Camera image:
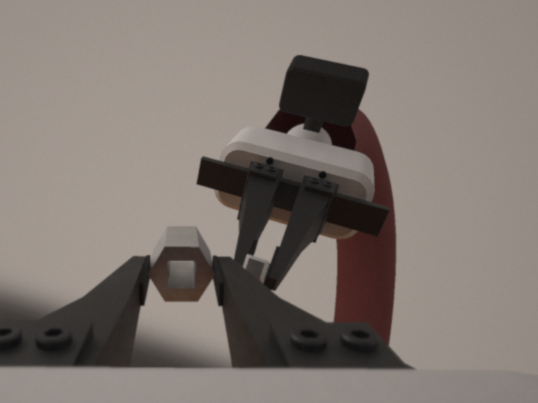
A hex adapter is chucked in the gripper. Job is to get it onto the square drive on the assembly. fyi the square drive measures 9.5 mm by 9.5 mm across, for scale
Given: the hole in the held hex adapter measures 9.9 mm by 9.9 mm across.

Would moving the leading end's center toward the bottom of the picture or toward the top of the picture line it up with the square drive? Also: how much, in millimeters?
7.5 mm down
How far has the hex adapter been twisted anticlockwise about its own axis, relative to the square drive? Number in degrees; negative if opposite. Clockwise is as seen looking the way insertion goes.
16
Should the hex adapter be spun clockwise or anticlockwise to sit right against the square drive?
clockwise
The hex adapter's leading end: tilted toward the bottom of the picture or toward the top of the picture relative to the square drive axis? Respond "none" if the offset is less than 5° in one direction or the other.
up
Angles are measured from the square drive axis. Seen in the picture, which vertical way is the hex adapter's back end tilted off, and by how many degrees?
Down, 22°
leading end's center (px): (181, 250)
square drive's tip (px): (254, 268)
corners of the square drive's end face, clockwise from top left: (248, 256), (266, 262), (260, 280), (242, 274)
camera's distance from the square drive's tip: 18.4 cm
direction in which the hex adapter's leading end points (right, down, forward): [0.00, -0.27, 0.96]
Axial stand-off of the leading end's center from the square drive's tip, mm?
Can't tell exactly when looking along the axis: roughly 1 to 20 mm. A look from the side would settle it.
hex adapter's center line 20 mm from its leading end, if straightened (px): (171, 244)
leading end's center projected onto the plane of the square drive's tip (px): (184, 251)
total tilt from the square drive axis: 25°
